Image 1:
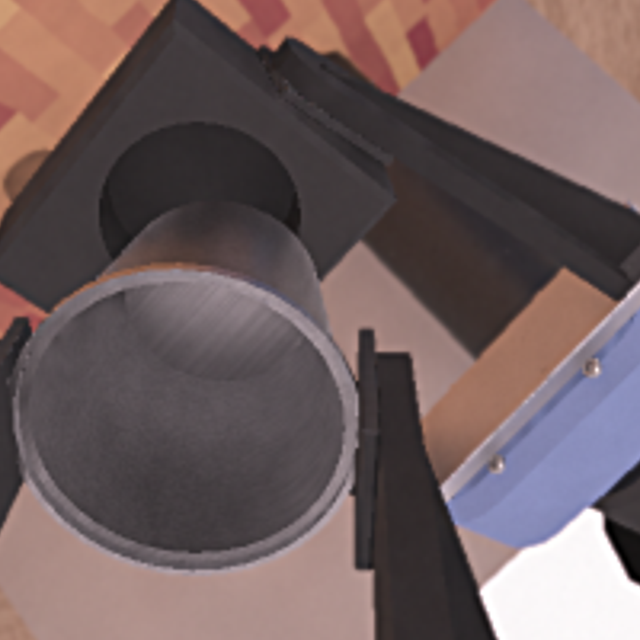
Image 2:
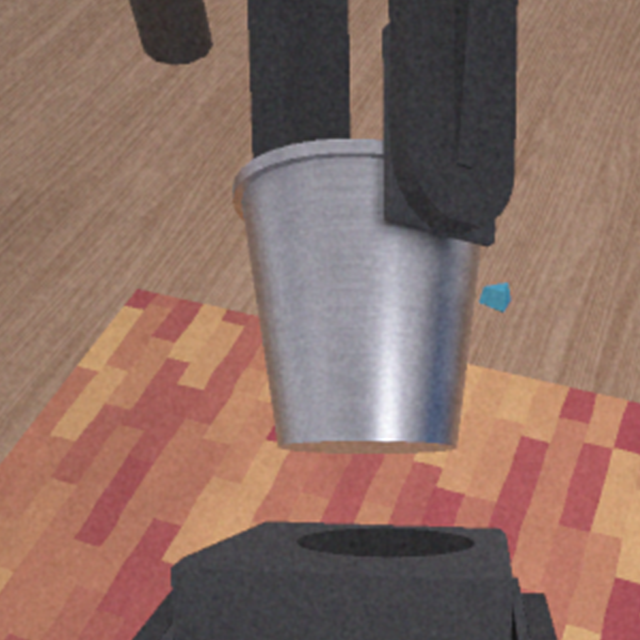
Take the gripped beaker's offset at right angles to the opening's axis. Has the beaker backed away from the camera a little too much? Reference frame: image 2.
No

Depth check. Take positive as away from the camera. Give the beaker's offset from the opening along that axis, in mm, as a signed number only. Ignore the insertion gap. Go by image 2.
-6.0

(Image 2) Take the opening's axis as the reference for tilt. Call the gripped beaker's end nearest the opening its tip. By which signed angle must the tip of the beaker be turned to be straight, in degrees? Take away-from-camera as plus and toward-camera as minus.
+6.3°

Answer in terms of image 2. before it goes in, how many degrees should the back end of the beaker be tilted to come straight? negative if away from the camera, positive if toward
+6.3°

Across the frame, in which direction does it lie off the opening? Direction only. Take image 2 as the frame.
left

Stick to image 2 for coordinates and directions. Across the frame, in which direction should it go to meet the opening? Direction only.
right
